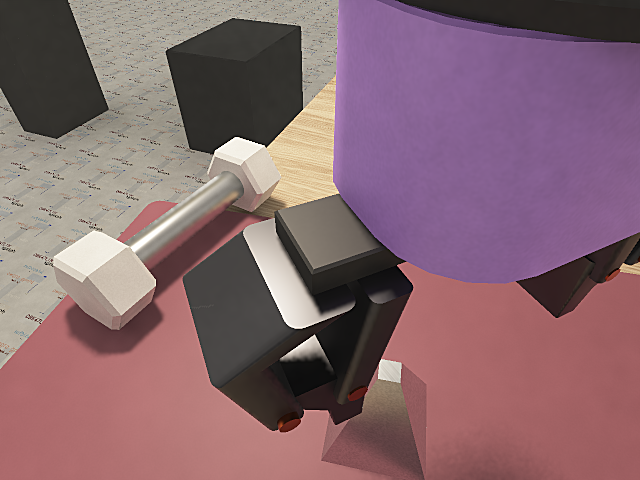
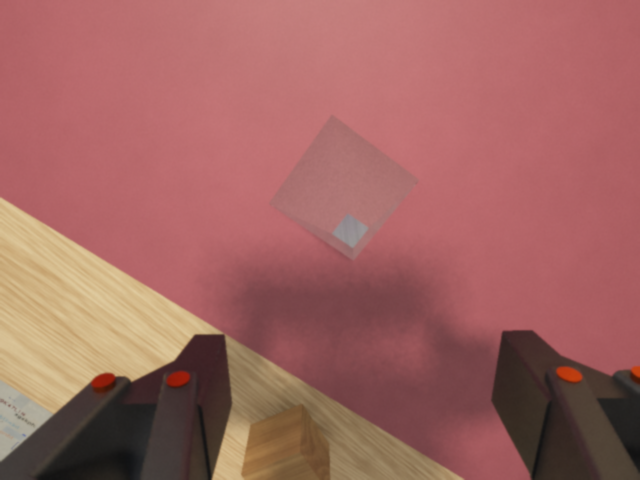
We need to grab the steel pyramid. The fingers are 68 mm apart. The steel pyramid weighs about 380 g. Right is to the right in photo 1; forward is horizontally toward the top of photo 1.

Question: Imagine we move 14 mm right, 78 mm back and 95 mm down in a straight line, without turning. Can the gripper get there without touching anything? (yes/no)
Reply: yes
